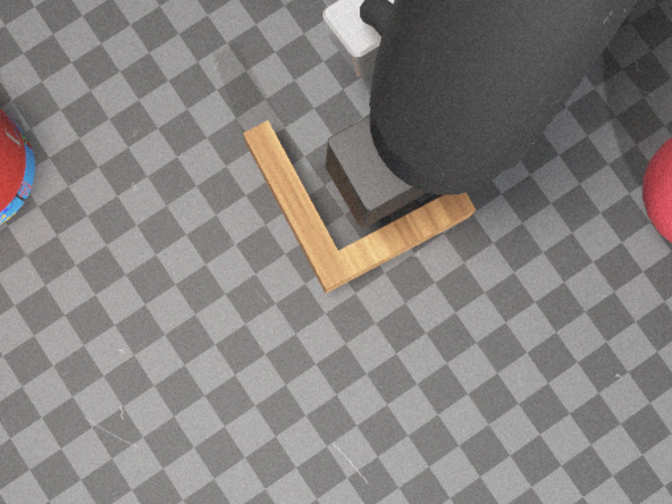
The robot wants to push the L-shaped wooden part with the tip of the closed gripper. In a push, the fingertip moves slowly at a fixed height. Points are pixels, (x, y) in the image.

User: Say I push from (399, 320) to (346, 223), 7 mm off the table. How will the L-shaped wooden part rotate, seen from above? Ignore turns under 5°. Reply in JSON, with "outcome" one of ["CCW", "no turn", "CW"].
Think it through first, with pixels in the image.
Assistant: In the image, it goes mostly up.
The center of mass is at (344, 219).
The push's line passes through the center of mass.
Pushing up, through the center of mass, slides it with almost no turn.
Answer: {"outcome": "no turn"}
